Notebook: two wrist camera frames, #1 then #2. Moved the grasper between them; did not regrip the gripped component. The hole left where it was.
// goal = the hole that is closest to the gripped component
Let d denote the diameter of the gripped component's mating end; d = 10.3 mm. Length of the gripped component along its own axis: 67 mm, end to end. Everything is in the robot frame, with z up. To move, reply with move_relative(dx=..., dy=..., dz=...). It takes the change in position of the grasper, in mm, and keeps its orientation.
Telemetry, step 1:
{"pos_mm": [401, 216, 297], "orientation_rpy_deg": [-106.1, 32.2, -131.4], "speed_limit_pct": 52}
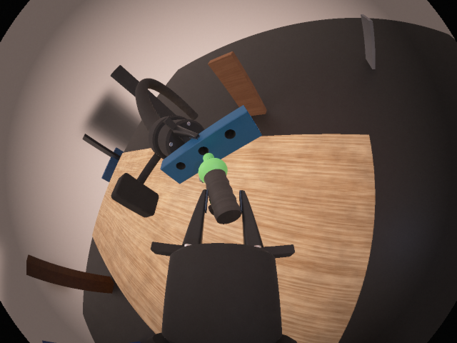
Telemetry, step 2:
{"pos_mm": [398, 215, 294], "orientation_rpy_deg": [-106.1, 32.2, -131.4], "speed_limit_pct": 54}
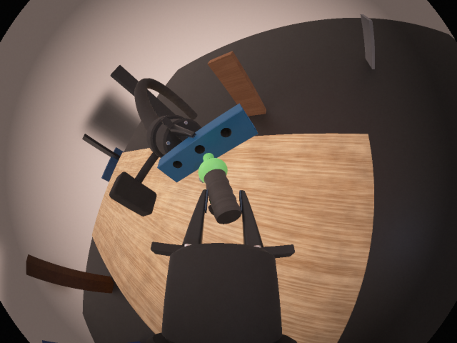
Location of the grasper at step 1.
[401, 216, 297]
